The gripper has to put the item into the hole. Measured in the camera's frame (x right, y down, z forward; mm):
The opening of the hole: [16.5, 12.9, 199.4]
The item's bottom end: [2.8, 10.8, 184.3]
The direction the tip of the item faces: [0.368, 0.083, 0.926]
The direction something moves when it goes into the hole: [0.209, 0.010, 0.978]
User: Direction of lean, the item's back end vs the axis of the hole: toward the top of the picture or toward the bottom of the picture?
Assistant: up

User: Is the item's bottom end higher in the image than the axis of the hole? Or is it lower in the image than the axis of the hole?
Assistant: higher

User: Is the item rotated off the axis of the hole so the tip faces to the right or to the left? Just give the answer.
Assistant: right

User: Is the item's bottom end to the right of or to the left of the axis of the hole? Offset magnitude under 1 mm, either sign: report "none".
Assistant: left
